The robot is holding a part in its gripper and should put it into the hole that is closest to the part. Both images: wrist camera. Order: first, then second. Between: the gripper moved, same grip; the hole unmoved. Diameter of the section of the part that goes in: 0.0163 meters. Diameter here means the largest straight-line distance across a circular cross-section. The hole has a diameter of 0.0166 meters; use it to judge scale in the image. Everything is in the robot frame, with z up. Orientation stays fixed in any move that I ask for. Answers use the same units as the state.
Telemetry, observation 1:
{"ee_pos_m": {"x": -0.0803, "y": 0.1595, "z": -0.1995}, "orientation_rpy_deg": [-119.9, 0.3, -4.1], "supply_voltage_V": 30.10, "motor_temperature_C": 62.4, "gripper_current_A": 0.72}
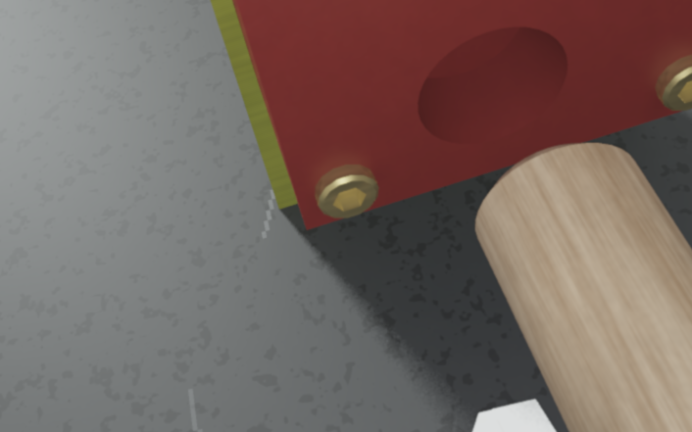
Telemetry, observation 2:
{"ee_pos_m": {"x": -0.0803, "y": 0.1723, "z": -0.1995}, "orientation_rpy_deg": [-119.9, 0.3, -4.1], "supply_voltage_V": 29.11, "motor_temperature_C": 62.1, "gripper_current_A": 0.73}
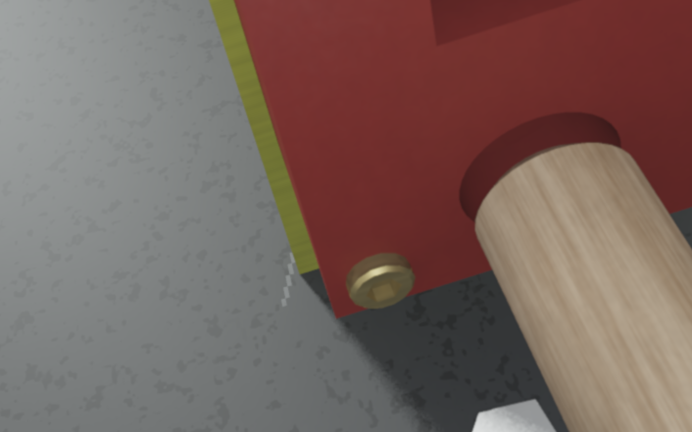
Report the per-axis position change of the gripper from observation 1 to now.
{"x": 0.0000, "y": 0.0128, "z": 0.0000}
